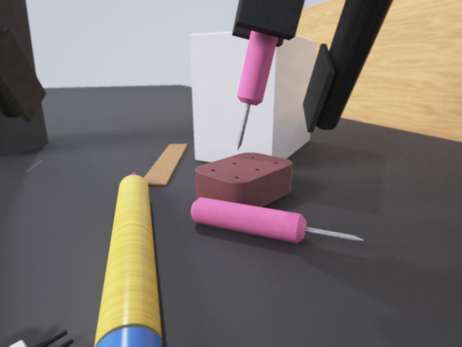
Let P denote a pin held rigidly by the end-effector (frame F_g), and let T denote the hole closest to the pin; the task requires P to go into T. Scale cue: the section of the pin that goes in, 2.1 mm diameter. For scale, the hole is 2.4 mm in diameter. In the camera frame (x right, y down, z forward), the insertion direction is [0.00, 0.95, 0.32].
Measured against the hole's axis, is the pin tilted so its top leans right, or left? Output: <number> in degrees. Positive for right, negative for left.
13

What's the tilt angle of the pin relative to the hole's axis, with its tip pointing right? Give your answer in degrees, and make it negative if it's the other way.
-13

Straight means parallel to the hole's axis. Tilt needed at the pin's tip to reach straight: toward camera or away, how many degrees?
Away, 5°

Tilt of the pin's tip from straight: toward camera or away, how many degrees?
Toward, 5°

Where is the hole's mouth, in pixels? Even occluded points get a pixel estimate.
[237, 177]

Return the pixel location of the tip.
[237, 150]

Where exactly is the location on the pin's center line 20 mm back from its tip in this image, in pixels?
[248, 102]

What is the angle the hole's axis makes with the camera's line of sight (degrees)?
70

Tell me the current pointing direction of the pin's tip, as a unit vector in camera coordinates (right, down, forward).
[-0.22, 0.95, 0.24]

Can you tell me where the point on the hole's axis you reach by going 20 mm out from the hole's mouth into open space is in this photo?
[237, 131]

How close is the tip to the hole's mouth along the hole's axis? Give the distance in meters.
0.0124 m

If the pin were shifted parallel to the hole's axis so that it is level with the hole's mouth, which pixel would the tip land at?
[237, 178]
